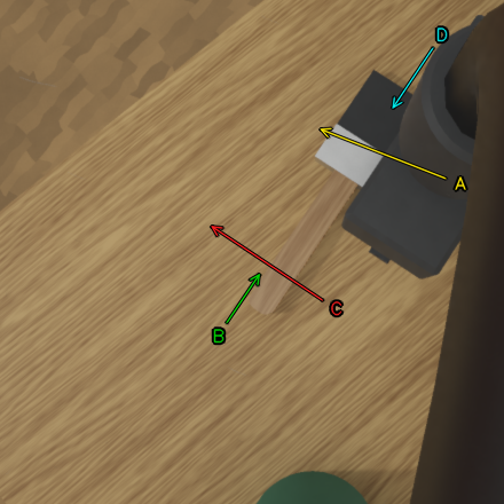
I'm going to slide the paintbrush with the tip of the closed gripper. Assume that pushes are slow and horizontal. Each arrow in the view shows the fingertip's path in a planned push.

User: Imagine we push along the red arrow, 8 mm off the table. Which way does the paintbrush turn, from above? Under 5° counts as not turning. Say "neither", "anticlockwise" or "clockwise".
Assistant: clockwise
